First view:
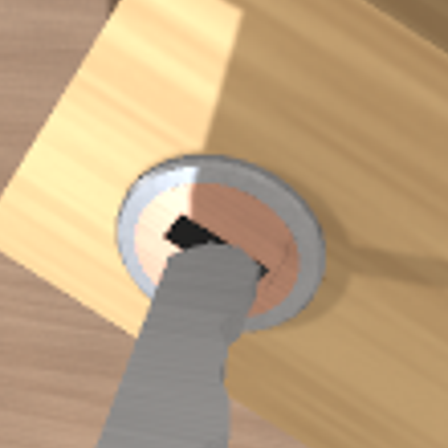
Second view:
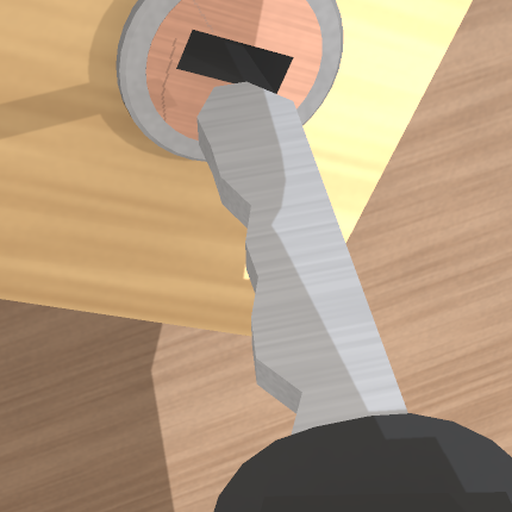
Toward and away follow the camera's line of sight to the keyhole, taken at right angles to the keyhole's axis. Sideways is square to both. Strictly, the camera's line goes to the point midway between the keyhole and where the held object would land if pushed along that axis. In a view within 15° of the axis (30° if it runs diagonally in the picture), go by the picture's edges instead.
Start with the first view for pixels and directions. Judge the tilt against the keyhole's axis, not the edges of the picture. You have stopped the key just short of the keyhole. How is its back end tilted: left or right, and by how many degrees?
Right, 3°

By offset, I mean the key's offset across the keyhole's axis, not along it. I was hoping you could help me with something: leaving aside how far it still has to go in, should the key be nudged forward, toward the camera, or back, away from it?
back

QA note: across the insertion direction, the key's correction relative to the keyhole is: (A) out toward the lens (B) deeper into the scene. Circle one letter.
B

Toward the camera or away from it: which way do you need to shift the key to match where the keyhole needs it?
Away

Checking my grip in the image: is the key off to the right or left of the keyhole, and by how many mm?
Right, 1 mm

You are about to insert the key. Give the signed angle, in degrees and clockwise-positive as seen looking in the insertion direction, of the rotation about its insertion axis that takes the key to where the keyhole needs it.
+28°

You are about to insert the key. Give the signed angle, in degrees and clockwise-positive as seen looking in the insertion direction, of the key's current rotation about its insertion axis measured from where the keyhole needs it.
-28°

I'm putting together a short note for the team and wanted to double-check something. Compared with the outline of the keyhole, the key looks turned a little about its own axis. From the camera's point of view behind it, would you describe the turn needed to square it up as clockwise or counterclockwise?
Clockwise

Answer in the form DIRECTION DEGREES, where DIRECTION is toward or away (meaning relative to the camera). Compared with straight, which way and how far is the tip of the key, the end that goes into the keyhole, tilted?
away 12

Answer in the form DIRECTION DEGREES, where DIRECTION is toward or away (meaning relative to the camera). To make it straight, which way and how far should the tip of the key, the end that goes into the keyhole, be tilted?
toward 12
